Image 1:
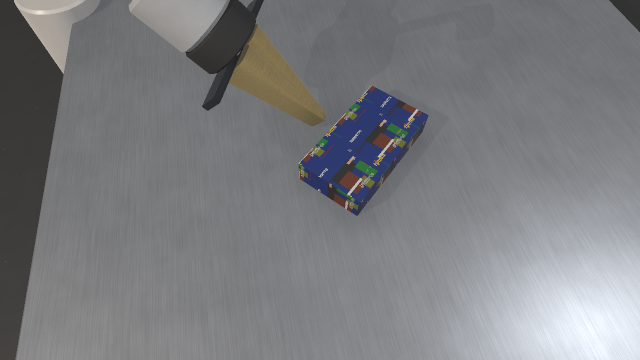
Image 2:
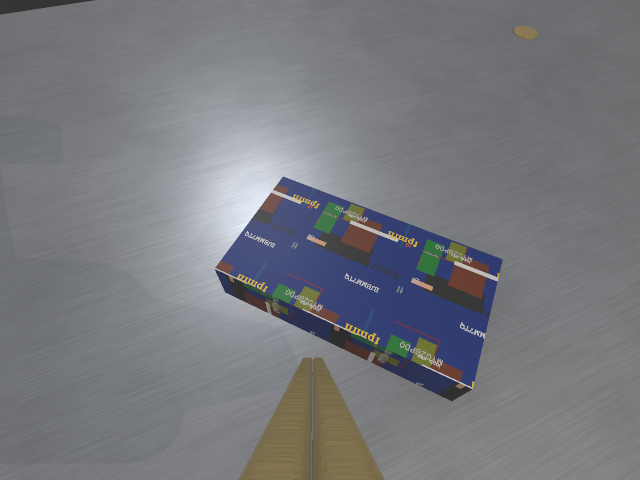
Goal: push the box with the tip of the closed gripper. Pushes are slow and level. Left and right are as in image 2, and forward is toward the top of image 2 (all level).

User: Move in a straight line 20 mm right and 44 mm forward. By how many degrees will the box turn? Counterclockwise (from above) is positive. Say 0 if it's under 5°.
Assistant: 0
